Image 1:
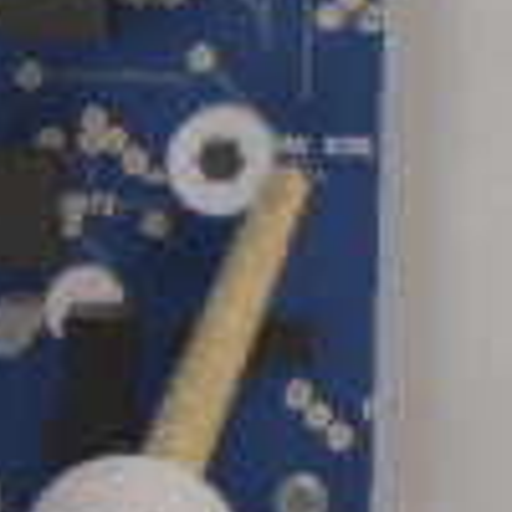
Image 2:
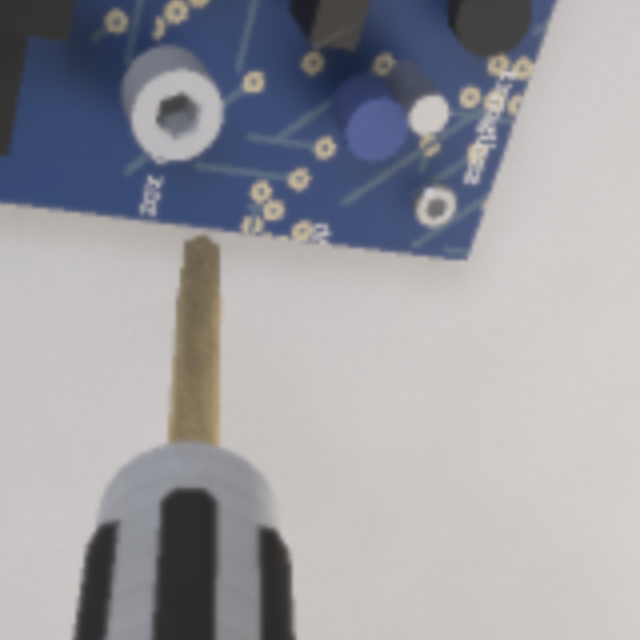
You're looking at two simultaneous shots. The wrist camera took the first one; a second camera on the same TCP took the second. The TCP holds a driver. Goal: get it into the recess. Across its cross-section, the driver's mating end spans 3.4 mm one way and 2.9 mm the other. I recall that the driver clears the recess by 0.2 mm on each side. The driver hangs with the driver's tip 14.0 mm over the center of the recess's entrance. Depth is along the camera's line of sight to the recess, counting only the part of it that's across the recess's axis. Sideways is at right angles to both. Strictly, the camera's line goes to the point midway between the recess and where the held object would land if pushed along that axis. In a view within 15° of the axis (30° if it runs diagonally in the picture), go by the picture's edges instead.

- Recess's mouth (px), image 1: x=219, y=162
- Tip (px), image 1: x=285, y=183
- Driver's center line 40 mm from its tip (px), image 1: x=171, y=465
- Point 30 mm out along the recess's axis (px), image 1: x=191, y=218
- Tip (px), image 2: x=201, y=253
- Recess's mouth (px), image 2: x=177, y=116
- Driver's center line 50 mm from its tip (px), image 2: x=189, y=534
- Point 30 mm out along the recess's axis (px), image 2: x=261, y=293
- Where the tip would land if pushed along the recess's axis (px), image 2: x=166, y=175
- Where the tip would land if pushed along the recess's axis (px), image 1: x=291, y=160
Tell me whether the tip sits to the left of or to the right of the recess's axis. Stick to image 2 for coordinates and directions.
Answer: Left
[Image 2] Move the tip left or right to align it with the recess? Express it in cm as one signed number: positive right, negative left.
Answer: 0.3
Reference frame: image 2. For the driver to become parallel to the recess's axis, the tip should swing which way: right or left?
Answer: Left
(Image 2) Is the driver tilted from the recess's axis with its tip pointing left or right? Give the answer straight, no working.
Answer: Right
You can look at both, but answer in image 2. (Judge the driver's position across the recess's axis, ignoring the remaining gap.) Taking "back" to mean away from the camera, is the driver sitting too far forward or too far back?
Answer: too far back
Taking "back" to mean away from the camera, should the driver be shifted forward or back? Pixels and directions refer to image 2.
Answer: forward
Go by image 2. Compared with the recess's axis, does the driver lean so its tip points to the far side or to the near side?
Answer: Far side
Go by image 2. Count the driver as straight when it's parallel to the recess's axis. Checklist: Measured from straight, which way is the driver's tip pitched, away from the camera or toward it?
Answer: The tip is pitched 14° away from the camera.
